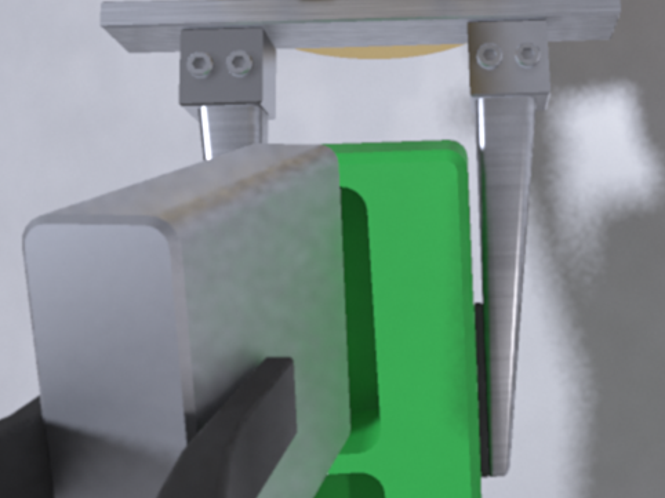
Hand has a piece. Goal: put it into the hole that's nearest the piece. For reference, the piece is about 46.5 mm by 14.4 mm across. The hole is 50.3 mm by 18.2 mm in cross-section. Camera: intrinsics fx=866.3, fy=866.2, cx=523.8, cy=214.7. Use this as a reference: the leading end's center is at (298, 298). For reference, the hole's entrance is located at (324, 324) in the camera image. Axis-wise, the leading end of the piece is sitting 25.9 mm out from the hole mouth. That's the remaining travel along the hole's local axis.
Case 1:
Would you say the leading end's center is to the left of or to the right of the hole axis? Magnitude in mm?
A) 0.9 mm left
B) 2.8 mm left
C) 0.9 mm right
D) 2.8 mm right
C

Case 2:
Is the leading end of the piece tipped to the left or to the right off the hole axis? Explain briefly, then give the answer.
Leading end at (298, 298)
50 mm back along its center line: (128, 457)
If it were straight, that would be at (193, 440)
The difference has a component of 68.5 px to the left
At about 11.04 px/mm, that's 68.5 / 11.04 = 6.2 mm
Its rear end leans asin(6.2 / 50) = 7° that way, so its leading end points to the right
Final answer: Right

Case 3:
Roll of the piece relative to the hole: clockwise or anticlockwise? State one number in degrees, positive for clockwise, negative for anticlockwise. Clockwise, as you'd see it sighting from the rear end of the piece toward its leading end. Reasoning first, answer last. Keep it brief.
Across its leading end, its midline runs from (290, 148) to (306, 438)
Matched to the hole, that would run from (285, 148) to (310, 438)
So it's rolled about 2° clockwise
Final answer: 2

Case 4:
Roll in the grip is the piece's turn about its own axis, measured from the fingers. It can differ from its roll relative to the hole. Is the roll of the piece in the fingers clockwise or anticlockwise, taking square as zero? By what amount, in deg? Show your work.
Across its leading end, its midline runs from (290, 148) to (306, 438)
Square in the fingers, that would run from (290, 148) to (306, 438)
So it's rolled about 0°
Final answer: 0°

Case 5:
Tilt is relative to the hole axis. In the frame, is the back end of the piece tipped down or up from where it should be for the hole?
down

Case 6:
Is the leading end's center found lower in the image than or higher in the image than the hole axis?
Higher

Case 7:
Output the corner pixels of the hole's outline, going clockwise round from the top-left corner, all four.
(261, 189), (366, 185), (382, 452), (283, 457)

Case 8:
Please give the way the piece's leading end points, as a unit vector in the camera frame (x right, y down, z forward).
[0.06, -0.20, 0.98]

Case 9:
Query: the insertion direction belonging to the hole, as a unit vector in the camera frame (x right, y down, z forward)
[-0.06, -0.17, 0.98]

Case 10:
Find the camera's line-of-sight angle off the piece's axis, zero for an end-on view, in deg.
25°

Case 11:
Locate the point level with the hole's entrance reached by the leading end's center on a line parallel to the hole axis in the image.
(326, 260)
